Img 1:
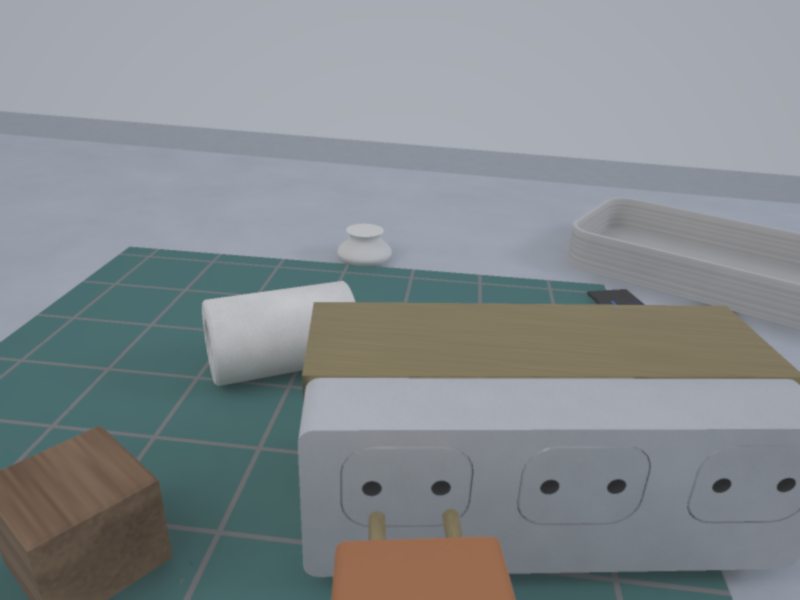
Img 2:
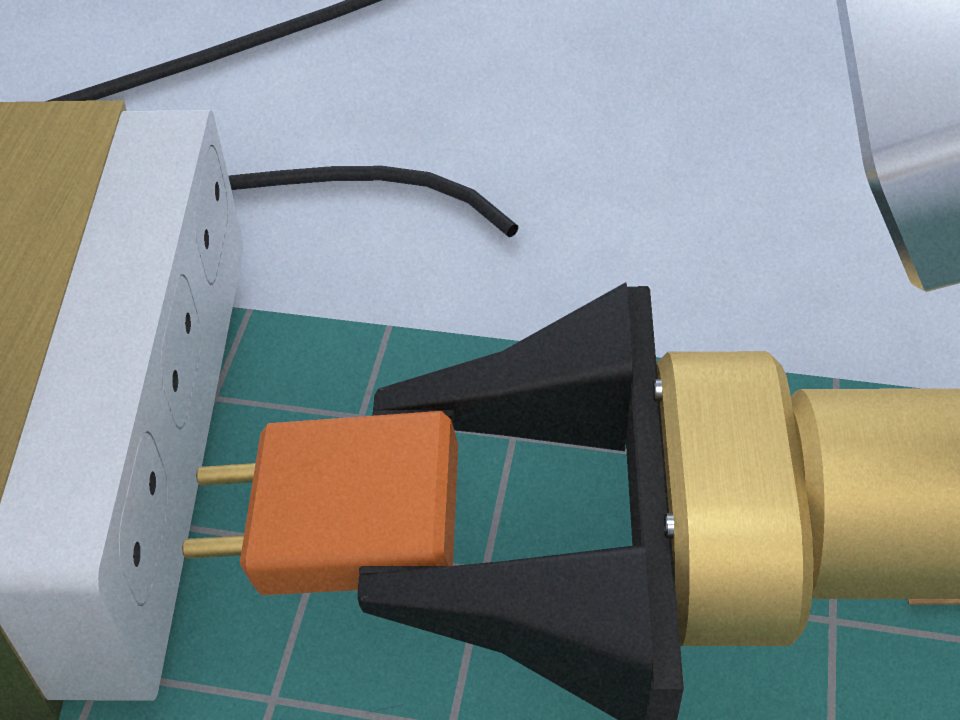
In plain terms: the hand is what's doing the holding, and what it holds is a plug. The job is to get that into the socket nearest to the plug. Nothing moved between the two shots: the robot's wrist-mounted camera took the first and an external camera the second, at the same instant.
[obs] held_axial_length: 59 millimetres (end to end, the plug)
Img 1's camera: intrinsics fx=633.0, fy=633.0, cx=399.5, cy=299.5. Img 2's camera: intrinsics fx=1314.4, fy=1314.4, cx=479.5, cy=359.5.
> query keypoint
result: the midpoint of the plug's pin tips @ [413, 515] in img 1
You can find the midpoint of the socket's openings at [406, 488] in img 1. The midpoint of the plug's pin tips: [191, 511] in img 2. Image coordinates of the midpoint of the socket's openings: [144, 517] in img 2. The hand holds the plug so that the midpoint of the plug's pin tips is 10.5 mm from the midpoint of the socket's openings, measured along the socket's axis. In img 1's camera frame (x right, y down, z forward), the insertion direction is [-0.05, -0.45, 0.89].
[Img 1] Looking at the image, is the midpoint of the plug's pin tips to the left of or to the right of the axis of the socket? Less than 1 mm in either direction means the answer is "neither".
right

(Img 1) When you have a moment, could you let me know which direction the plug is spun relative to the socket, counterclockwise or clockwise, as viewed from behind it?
Counterclockwise

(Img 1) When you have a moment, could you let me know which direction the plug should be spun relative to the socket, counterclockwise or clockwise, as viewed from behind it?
Clockwise

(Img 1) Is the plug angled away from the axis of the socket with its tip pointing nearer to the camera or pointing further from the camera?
further

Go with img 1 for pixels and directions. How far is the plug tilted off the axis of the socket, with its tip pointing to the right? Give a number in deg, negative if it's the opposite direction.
0.0
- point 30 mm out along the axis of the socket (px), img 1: [414, 580]
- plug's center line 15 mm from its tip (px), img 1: [417, 557]
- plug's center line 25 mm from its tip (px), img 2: [300, 505]
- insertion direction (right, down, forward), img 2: [-1.00, 0.01, 0.04]
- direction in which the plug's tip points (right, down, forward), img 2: [-0.99, 0.08, 0.14]
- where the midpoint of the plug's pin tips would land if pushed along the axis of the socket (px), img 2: [145, 512]
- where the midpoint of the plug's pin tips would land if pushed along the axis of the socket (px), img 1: [411, 486]

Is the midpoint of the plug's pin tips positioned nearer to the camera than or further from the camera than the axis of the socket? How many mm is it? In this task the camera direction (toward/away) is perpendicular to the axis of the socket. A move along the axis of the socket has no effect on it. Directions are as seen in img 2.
0 mm

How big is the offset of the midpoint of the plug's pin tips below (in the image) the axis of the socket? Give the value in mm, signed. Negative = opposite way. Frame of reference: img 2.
-1
